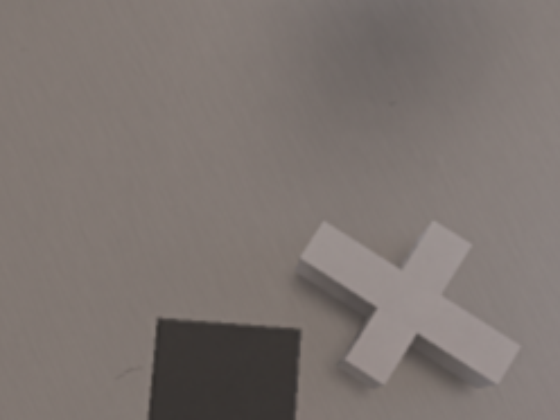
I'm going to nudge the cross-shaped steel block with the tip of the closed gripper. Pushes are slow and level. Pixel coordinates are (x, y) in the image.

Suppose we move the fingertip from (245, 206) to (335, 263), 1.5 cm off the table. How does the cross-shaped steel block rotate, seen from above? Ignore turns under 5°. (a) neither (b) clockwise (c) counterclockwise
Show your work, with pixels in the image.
In the image, it goes mostly right.
The center of mass is at (402, 306).
The push's line passes through the center of mass.
Pushing right, through the center of mass, slides it with almost no turn.
Answer: a
